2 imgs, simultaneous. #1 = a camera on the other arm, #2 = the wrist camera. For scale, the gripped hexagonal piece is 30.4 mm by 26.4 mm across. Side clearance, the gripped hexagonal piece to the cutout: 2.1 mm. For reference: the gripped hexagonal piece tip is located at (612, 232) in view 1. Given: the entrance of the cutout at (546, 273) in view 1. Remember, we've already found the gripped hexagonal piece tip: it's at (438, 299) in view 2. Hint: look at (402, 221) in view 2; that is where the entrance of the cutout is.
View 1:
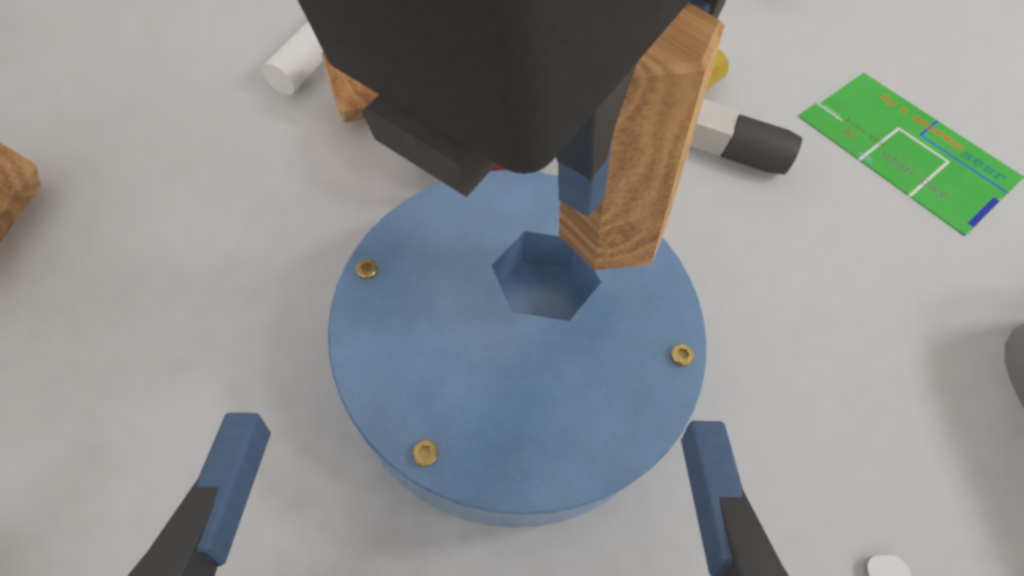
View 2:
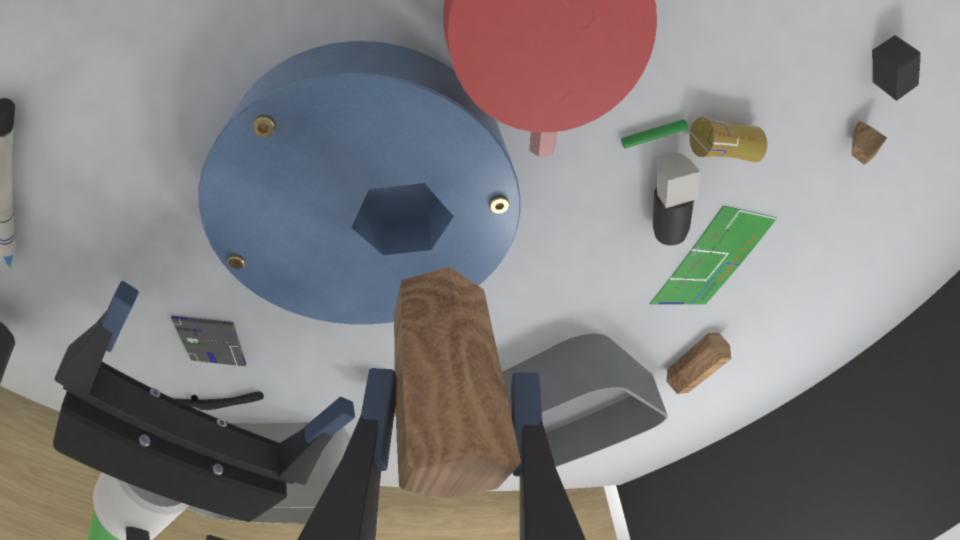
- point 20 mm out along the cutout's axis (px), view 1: (554, 238)
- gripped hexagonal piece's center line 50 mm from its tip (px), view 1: (638, 75)
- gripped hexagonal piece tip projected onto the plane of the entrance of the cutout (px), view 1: (595, 276)
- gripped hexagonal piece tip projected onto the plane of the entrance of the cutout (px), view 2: (432, 245)
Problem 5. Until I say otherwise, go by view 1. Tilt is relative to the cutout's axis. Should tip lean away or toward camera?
away
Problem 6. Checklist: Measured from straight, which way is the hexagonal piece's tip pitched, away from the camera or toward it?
The tip is pitched 2.2° toward the camera.
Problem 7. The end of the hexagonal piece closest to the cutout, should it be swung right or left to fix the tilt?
It should be swung left.
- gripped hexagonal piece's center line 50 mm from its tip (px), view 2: (454, 441)
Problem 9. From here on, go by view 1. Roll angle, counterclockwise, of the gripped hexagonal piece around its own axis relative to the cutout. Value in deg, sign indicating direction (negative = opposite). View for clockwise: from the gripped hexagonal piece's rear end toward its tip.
+13.1
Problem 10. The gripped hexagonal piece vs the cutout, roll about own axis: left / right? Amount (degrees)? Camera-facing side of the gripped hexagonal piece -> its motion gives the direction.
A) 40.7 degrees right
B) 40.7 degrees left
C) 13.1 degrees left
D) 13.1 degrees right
D
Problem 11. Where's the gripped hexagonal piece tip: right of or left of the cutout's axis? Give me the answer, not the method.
right
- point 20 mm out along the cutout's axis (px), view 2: (403, 265)
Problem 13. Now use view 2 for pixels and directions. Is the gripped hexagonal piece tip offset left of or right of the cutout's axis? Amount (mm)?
right, 10.0 mm
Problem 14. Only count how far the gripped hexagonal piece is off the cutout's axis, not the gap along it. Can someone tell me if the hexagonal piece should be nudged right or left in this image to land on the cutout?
It should be nudged left.
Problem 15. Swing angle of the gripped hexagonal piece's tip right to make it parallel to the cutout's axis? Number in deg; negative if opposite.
-0.8
